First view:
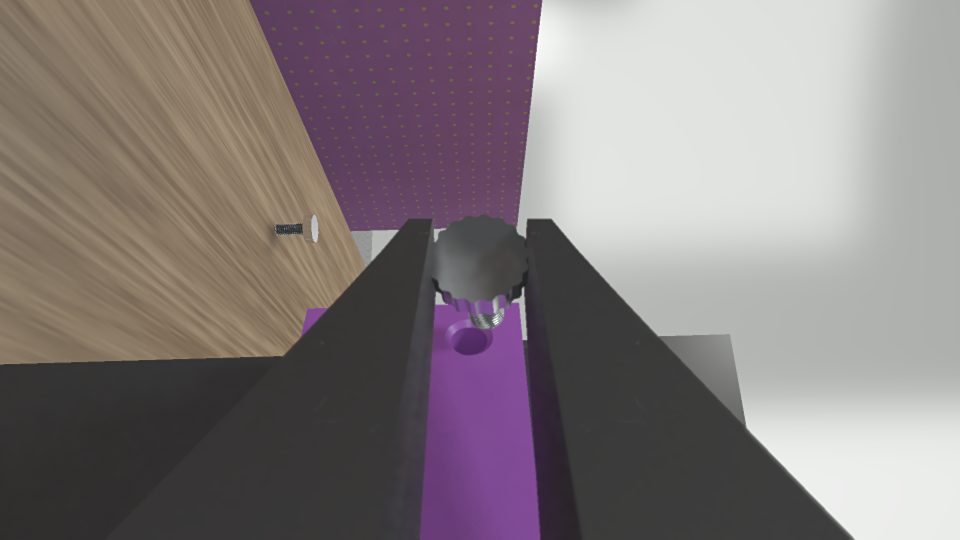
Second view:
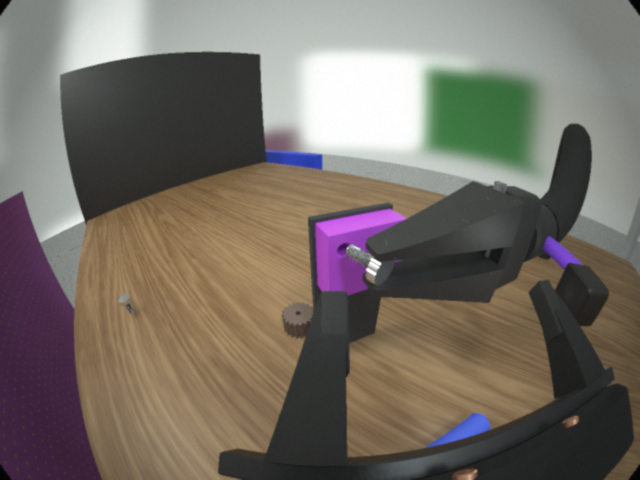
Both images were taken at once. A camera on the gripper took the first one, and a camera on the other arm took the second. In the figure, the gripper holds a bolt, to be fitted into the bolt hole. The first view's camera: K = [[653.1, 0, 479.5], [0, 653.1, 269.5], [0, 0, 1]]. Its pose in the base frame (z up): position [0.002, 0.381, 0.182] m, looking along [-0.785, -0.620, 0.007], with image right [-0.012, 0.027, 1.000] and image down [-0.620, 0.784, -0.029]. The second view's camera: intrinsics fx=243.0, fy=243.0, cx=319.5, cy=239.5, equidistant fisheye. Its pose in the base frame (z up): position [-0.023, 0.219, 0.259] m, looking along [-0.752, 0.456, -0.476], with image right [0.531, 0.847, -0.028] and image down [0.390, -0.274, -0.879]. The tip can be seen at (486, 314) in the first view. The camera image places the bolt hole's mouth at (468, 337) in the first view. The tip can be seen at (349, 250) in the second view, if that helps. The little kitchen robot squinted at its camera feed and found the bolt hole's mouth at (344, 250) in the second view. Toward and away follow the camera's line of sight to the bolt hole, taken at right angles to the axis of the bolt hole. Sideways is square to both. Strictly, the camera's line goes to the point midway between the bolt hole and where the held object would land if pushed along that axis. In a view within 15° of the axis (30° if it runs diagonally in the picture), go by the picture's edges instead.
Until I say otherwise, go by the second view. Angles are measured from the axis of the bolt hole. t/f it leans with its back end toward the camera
false
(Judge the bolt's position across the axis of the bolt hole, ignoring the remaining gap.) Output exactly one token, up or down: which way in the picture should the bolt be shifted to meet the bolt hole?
down
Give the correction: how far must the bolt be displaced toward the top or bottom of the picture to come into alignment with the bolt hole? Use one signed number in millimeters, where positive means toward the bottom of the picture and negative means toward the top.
+2.5 mm
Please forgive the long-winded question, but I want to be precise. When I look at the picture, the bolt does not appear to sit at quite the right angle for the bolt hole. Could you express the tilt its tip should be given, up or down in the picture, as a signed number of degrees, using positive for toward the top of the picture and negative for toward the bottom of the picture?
+12.2°
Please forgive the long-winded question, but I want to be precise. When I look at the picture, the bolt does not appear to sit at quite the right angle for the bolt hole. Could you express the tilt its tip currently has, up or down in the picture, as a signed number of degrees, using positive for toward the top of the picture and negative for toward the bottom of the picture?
-12.2°
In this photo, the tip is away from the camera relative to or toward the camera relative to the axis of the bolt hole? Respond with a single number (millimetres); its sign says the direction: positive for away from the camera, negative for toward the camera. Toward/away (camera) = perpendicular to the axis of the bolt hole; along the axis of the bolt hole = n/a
-3.3
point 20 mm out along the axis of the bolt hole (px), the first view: (466, 273)
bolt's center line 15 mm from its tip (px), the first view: (482, 283)
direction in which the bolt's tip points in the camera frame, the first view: [0.07, 0.48, 0.88]
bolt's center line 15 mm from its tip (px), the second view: (369, 261)
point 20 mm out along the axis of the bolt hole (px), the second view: (360, 266)
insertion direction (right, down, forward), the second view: [-0.39, -0.43, 0.82]
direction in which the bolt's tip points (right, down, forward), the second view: [-0.67, -0.39, 0.64]
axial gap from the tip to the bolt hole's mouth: 7.3 mm
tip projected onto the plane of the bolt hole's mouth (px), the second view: (344, 244)
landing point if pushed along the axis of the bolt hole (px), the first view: (486, 336)
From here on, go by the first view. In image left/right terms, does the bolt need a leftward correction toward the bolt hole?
Yes
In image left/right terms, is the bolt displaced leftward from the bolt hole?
No
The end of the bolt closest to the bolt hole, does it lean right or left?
It leans right.
